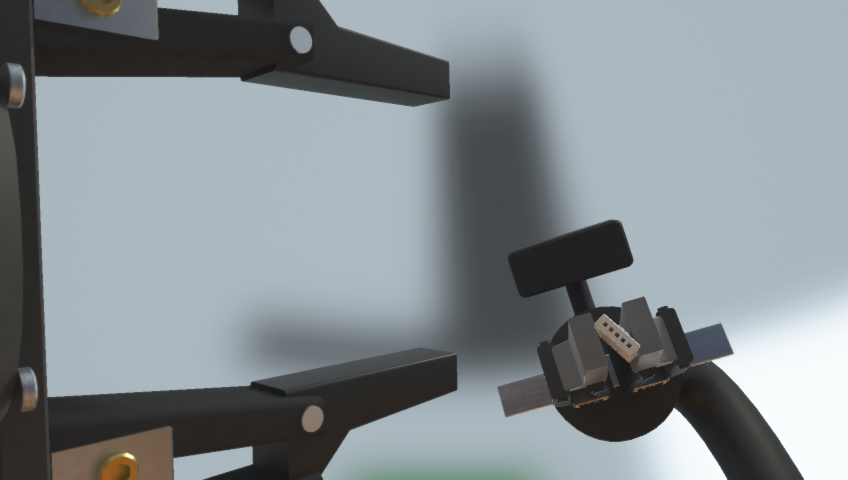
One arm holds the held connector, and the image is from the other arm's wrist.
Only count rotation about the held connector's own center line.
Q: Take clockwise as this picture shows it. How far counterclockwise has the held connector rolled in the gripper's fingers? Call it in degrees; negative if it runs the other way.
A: +29.8
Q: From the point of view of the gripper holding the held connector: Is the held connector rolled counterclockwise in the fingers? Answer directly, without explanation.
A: no
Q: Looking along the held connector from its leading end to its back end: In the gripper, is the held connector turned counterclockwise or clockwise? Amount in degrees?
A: counterclockwise, 29.8°
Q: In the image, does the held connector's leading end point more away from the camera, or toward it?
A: toward
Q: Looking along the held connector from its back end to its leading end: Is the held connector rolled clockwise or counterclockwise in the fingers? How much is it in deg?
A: clockwise, 29.8°
